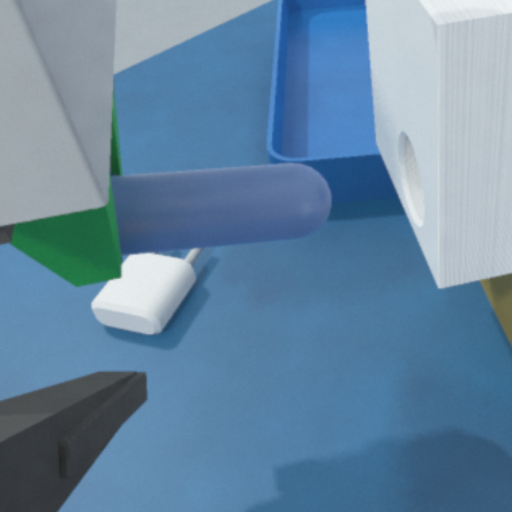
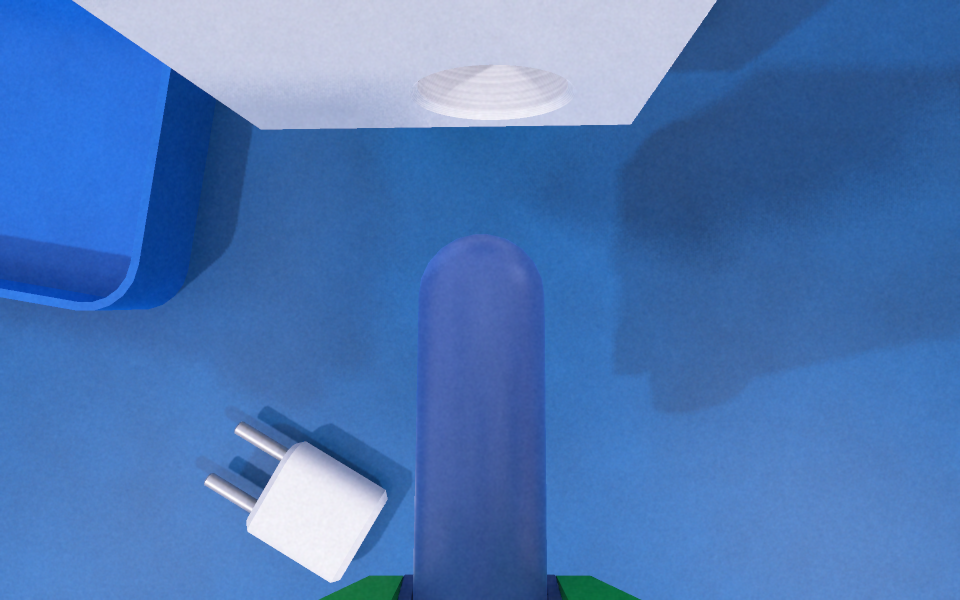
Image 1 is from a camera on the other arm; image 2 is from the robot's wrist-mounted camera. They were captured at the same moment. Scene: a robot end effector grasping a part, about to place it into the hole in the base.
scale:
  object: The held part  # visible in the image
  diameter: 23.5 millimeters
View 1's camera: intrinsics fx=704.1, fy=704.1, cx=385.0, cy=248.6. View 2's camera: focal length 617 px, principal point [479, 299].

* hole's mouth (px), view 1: [410, 179]
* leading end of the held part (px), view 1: [330, 197]
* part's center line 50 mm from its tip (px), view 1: [164, 212]
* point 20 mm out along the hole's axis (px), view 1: [348, 191]
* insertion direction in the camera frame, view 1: [0.97, -0.20, 0.14]
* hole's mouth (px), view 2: [492, 96]
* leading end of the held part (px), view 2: [481, 236]
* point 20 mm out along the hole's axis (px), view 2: [492, 204]
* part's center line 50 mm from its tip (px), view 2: [480, 510]
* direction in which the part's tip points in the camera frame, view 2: [0.01, -0.99, 0.14]
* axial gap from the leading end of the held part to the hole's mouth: 25.7 mm
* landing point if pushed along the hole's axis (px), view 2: [481, 101]
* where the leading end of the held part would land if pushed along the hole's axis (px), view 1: [409, 182]
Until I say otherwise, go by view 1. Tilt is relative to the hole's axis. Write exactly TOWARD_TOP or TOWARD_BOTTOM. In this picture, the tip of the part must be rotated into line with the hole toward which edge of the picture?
TOWARD_TOP
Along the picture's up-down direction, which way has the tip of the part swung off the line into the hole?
Downward
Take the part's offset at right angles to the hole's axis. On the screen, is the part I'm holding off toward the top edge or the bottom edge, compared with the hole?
bottom
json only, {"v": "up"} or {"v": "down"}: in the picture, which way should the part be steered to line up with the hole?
{"v": "up"}
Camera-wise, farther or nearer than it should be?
Farther
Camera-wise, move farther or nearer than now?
Nearer
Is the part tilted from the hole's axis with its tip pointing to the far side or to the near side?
far side
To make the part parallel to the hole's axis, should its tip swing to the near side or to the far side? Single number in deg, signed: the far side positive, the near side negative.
-5
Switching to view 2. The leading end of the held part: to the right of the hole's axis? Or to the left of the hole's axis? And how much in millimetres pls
left, 2.0 mm
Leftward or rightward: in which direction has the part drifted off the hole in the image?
Leftward
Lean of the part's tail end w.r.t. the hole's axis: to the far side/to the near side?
near side
